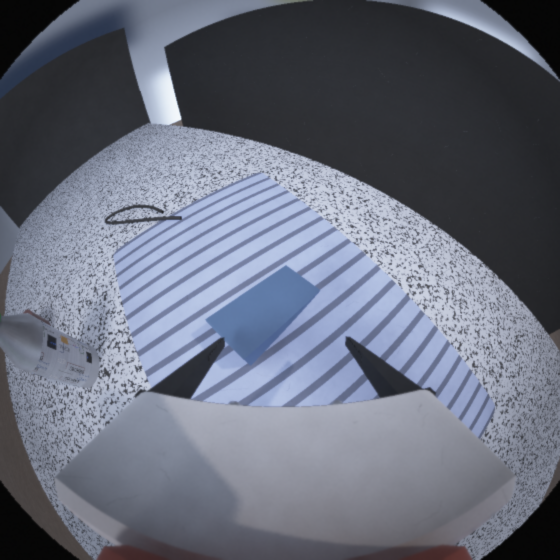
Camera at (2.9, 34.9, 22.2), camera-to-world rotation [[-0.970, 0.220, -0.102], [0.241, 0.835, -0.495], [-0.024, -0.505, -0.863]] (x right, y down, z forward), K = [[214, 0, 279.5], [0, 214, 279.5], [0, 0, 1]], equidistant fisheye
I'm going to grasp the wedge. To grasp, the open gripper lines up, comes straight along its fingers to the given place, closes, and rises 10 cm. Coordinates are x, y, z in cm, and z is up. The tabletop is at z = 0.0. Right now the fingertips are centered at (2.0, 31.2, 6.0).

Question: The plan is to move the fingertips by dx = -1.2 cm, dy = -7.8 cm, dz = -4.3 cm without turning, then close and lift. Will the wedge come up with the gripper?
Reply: No.
